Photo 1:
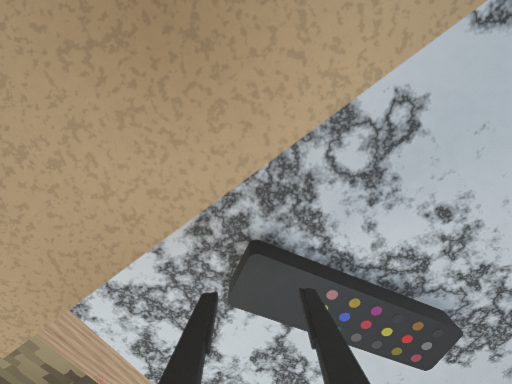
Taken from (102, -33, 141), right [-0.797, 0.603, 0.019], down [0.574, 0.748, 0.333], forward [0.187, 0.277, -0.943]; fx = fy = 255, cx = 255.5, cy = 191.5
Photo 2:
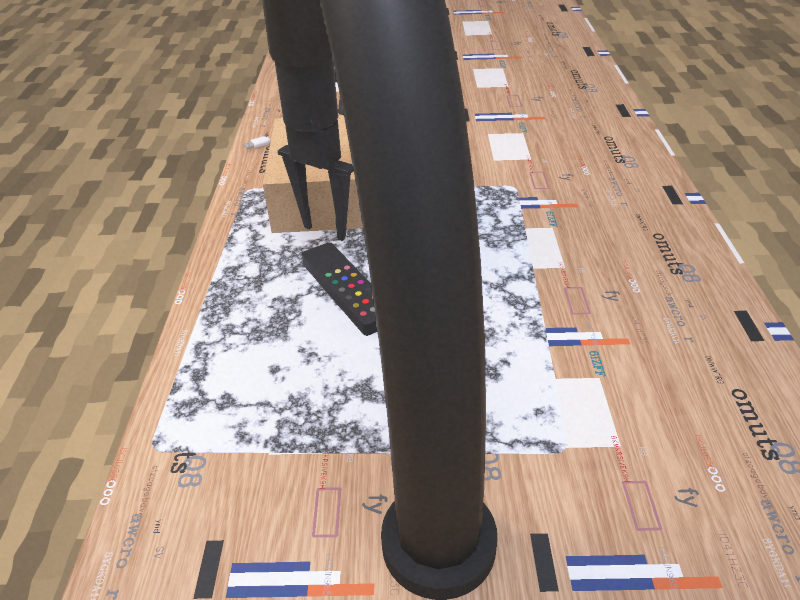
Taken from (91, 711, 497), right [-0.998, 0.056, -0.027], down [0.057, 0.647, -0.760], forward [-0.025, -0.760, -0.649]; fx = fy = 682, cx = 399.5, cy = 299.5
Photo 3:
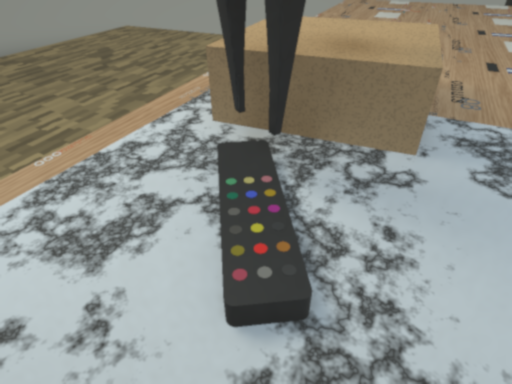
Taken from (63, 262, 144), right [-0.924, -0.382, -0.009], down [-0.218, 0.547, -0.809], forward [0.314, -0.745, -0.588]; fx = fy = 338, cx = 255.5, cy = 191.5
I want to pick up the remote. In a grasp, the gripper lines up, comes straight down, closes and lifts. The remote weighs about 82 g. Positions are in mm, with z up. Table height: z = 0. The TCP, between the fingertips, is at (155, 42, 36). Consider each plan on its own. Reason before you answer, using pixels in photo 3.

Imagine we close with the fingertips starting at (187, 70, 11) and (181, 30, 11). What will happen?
Open fingertips: (204, 160) and (234, 138)
Their height above the table: 11 mm
Way in: clear.
The fingers overlap it by 5 mm from their tips.
They only catch its edge, so the first finger pushes it aside.
Answer: A finger catches its edge, and pushes it aside.

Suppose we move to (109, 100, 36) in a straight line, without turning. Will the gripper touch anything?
Path of the gripper's tip: (256, 121) to (290, 172)
Height above the table: 36 mm to 36 mm
Nothing is in the way.
Answer: No.

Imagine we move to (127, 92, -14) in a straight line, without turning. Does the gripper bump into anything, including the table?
Path of the gripper's tip: (256, 121) to (267, 221)
Height above the table: 36 mm to -14 mm
After 31 mm, a finger hits the remote at (273, 174).
Answer: Yes.
